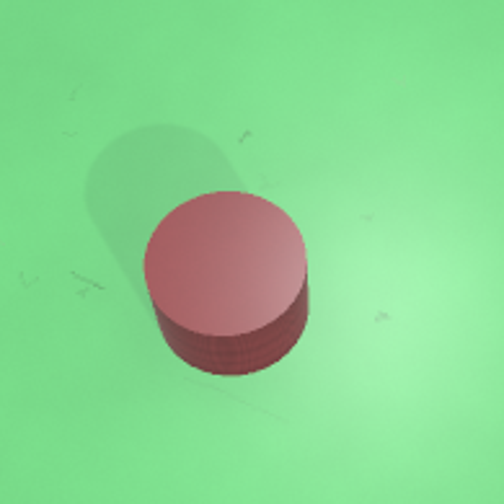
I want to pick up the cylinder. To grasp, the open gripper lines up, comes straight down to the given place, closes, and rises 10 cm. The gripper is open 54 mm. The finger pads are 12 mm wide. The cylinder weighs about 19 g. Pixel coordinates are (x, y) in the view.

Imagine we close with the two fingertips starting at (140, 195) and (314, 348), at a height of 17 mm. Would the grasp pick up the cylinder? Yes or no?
Yes
